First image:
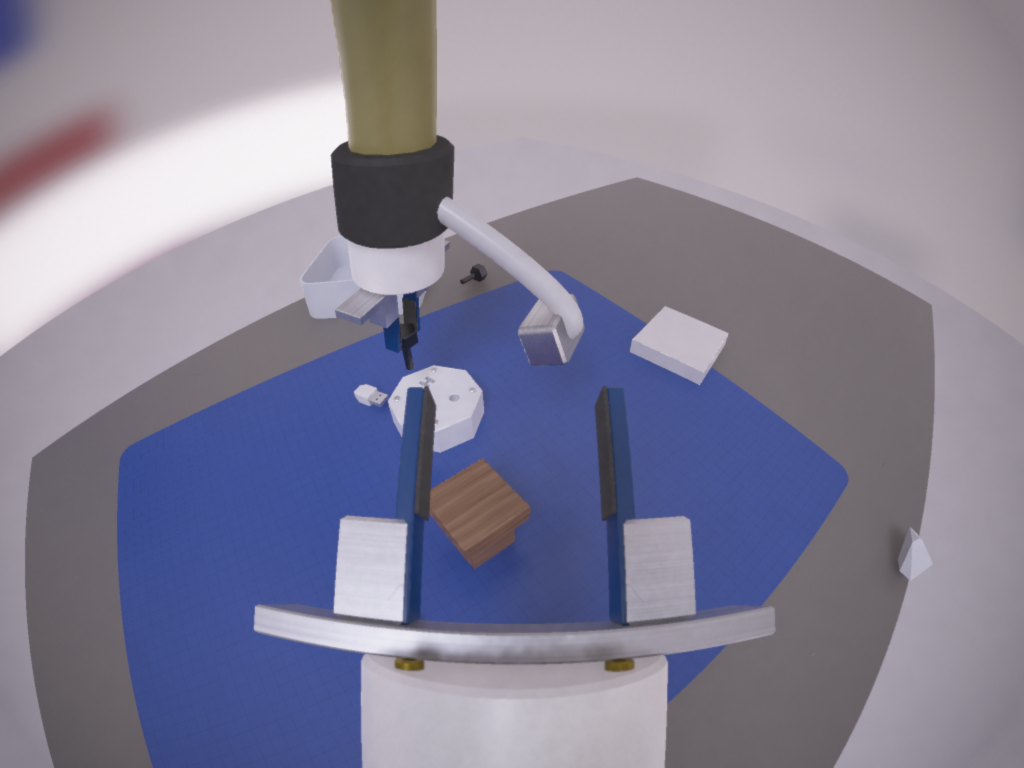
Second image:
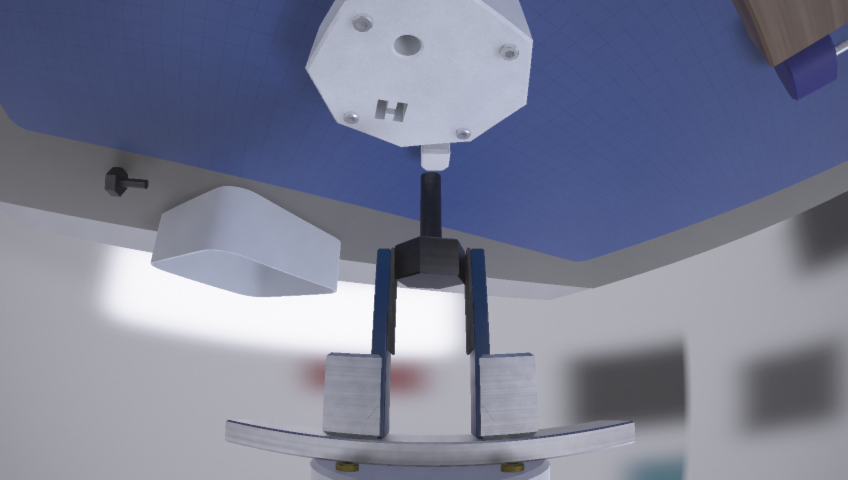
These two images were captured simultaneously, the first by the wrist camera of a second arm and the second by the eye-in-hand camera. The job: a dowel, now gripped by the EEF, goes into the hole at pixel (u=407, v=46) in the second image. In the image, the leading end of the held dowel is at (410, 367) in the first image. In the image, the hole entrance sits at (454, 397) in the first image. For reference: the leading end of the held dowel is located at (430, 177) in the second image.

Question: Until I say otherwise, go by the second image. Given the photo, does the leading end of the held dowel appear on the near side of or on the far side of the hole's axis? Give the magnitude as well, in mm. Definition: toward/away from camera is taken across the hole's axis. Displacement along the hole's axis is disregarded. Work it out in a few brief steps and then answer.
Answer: The second image: tip at (430, 177), hole at (407, 46)
The first image: tip at (410, 367), hole at (454, 397)
Let g be the gap along the axis, d the offset away from the second image's camera, and s the offset to the right in the second image
s ≈ 7.7 mm
In the second image it looks 39.6 mm out along the axis: 0.61 g + 0.79 d - 0.05 s = 39.6
In the first image it looks -29.5 mm across the axis (right is positive): -0.82 d - 0.58 s = -29.5
Solving: g = 26.0 mm, d = 30.5 mm
=> far side, 30.5 mm

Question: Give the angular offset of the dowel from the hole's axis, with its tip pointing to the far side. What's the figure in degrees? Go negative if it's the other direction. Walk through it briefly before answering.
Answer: If it were straight, the dowel would be seen about 59° from end-on
It's seen about 60° from end-on
Its back end leans 60 - 59 = 1° to the far side, so its tip points to the near side
=> -1

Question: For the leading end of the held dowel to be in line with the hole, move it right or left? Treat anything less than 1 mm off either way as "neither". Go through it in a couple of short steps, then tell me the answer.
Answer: Tip at (430, 177), hole at (407, 46)
Gap along the axis ≈ 25.6 mm
Pushed straight in, it lands at (430, 115)
Its miss has a component of 24.2 px right
Scale that way ≈ 3.16 px/mm
Offset = 24.2 / 3.16 = 7.7 mm
=> left
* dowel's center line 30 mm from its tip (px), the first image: (403, 334)
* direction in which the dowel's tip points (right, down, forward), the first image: [0.03, 0.75, 0.66]
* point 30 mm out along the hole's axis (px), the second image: (402, 125)
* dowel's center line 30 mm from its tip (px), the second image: (430, 269)
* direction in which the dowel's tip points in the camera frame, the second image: [0.01, -0.94, 0.34]
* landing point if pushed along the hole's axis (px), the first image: (415, 392)
